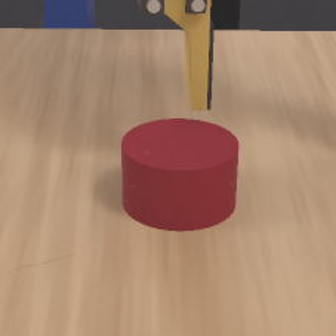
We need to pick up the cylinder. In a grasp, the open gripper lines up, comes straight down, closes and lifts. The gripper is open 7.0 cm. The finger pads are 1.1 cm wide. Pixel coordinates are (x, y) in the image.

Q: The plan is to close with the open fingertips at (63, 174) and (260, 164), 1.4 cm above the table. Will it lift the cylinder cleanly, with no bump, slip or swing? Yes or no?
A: Yes
